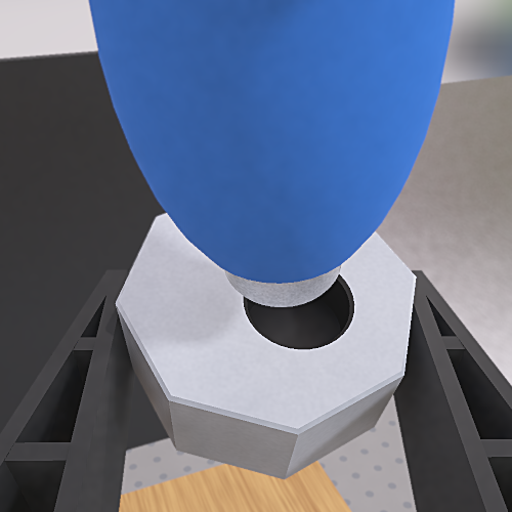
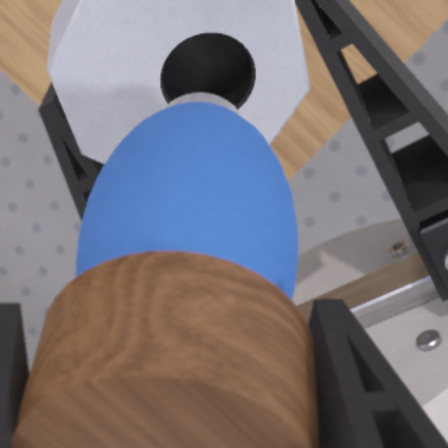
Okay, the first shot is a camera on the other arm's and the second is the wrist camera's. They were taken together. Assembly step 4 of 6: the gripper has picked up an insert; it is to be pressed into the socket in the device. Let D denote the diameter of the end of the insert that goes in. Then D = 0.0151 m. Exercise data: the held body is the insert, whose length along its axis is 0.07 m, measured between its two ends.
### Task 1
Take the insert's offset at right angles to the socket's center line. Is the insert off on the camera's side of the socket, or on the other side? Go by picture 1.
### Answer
the camera's side
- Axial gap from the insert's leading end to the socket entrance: 11.5 mm
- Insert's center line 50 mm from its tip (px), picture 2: (176, 347)
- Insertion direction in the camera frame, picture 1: [-0.05, 0.57, 0.82]
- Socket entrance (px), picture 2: (207, 78)
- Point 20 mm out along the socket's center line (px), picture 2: (218, 140)

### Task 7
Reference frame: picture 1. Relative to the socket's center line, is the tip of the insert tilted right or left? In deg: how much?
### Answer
Right, 7 degrees
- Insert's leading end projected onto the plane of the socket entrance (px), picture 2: (195, 97)
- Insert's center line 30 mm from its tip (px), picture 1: (272, 42)
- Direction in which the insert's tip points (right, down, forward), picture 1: [0.07, 0.62, 0.78]

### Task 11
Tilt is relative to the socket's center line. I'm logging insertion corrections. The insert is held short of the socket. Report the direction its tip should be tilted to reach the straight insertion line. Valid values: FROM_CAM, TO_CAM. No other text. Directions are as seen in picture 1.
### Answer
FROM_CAM

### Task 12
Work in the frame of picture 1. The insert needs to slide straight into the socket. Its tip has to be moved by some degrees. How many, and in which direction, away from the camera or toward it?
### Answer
2 degrees, away from the camera.
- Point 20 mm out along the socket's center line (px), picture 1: (318, 207)
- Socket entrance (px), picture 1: (298, 300)
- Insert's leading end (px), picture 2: (200, 132)
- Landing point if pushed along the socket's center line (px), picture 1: (275, 311)
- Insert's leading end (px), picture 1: (282, 262)
